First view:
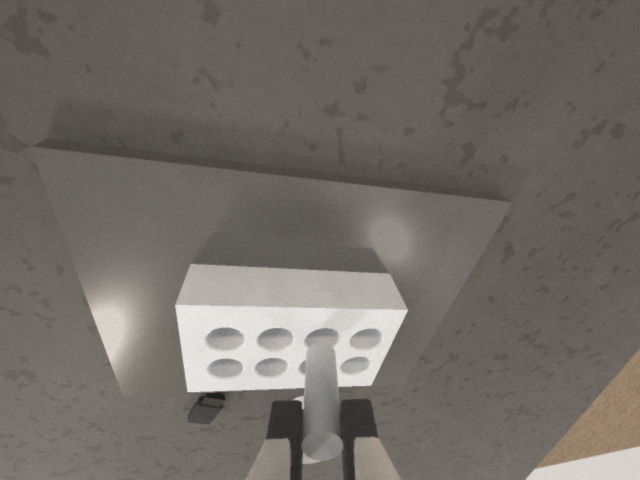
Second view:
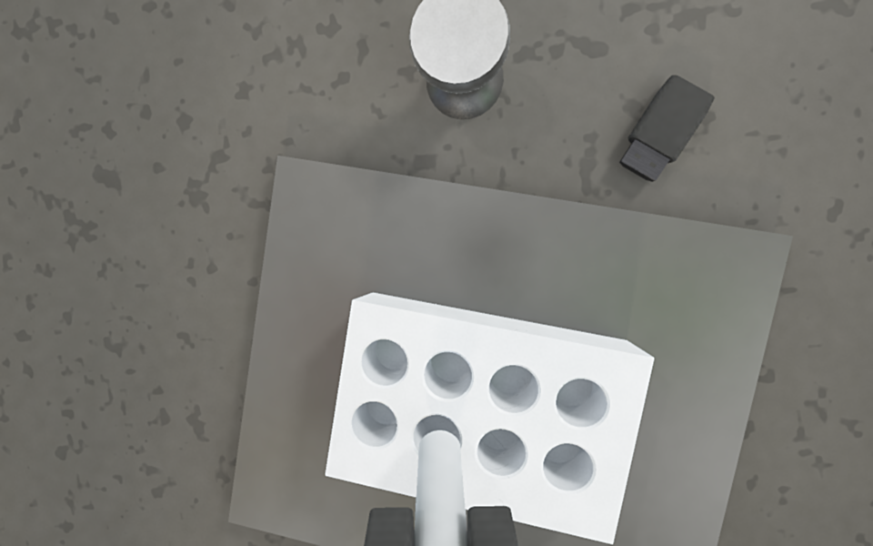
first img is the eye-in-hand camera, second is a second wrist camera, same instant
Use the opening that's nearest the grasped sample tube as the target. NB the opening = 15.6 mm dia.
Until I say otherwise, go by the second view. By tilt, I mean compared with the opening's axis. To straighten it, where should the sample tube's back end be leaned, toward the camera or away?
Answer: It should be leaned toward the camera.
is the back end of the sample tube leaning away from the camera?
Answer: yes
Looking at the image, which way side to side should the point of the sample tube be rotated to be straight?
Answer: Right
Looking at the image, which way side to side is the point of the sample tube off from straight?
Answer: Left
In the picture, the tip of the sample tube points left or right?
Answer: left
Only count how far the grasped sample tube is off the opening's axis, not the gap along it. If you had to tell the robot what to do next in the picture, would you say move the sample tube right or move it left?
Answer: I'd say move it left.
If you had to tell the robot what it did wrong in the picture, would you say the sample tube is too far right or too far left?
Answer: I'd say it's too far right.
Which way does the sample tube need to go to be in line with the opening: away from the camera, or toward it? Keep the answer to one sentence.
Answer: It needs to go away from the camera.
